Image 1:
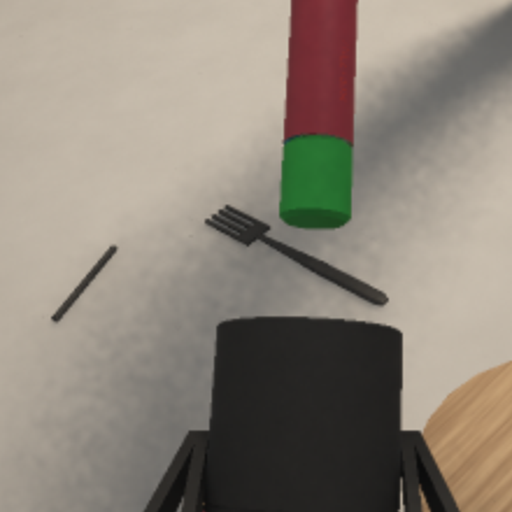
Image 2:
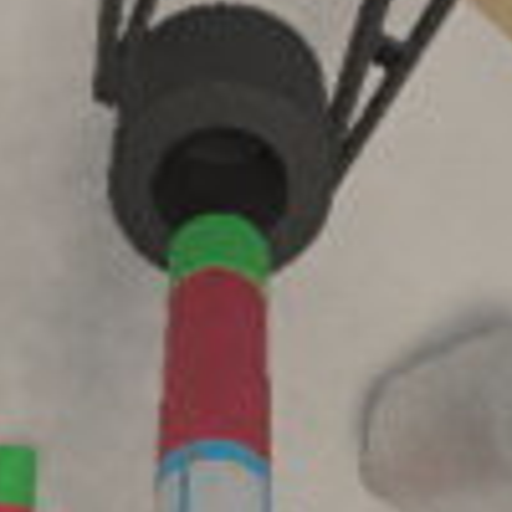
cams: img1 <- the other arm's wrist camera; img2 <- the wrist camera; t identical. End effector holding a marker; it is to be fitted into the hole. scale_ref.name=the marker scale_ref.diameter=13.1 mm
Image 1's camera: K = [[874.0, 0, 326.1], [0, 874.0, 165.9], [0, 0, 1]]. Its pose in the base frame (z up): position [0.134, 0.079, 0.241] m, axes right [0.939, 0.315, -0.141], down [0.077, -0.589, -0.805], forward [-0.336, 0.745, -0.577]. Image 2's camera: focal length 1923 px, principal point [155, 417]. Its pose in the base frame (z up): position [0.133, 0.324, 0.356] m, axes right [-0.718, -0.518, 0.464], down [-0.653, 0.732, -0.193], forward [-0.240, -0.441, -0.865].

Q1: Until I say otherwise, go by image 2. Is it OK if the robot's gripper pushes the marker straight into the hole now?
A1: Yes. It's lined up and straight, so slide it straight in.
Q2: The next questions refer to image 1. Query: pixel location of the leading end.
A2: [314, 222]
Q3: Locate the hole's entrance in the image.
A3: [310, 328]
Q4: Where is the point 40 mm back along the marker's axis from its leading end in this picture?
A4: [323, 22]
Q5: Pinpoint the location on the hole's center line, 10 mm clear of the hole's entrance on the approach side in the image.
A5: [312, 272]
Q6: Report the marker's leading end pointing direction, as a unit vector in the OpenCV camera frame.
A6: [-0.04, 0.95, -0.30]
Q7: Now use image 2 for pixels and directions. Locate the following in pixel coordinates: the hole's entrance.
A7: [220, 189]
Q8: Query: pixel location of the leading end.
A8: [218, 254]
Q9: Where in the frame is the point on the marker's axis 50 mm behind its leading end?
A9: [213, 471]
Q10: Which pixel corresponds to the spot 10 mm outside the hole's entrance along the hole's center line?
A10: [219, 222]
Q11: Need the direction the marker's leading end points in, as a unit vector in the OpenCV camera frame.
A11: [0.04, -0.56, 0.83]
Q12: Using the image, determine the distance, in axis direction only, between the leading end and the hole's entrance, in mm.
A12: 19 mm
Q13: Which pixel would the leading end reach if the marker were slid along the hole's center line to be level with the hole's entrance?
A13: [220, 189]
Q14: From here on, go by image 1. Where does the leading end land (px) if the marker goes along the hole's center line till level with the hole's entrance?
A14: [310, 328]
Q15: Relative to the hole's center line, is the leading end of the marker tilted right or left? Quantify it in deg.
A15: 0 degrees
